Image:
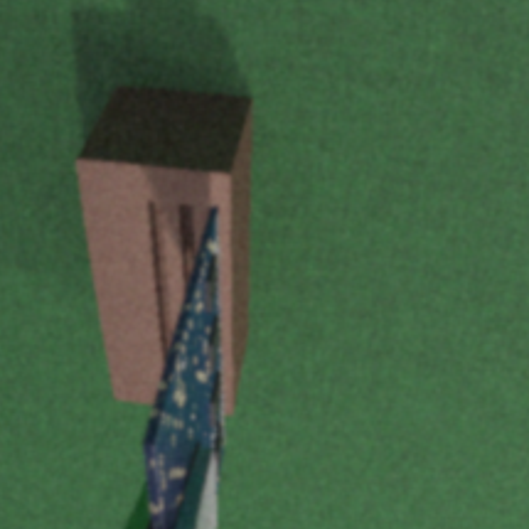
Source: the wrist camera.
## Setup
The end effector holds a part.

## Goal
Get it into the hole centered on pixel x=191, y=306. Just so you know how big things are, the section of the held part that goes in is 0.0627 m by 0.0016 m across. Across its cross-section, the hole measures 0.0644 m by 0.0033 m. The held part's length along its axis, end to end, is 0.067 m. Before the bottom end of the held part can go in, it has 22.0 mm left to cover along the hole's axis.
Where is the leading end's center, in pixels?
[217, 336]
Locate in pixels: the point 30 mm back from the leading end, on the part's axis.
[198, 430]
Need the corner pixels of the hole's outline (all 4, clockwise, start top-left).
[178, 203], [192, 205], [202, 389], [190, 387]
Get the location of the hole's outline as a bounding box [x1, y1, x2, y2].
[178, 203, 202, 389]
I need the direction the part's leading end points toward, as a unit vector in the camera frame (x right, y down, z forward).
[0.00, -0.47, 0.88]
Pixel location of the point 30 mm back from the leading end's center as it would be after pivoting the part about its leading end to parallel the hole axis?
[192, 450]
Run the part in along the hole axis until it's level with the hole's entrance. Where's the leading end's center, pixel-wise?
[234, 266]
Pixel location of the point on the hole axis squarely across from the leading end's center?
[172, 374]
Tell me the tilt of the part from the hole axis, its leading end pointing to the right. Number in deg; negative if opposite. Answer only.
0
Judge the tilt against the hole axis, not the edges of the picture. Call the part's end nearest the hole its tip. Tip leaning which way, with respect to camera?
Away from the camera.
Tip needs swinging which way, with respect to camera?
Toward the camera.
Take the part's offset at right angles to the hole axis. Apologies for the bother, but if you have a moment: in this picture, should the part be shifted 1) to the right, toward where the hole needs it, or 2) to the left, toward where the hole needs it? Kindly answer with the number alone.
2
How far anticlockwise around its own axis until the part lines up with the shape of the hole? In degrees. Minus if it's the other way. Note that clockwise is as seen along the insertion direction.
-2
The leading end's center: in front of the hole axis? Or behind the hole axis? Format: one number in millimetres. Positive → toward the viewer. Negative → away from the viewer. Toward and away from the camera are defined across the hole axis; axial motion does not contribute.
17.0
